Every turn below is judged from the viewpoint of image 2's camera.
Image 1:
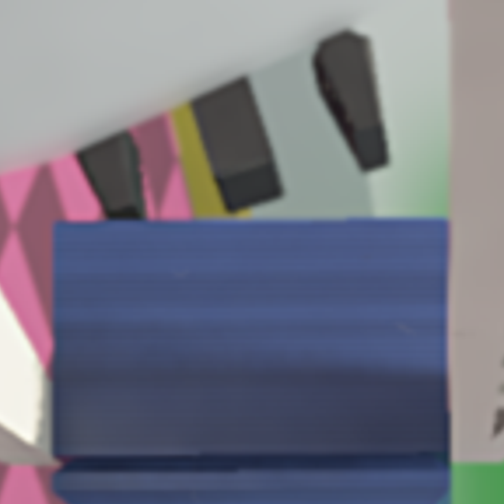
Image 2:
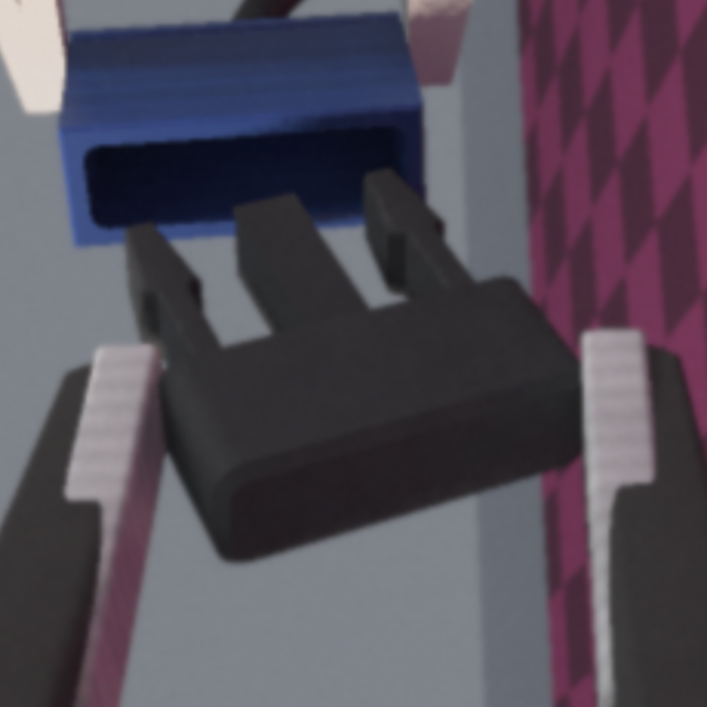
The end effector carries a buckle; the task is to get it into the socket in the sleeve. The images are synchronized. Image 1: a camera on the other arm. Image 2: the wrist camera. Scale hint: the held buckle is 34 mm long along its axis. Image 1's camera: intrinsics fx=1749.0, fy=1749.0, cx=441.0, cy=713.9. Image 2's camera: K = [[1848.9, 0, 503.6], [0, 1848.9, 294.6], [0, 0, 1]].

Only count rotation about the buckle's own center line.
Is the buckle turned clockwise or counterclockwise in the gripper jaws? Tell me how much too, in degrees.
Clockwise, 6.1°
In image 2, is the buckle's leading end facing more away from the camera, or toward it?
Away
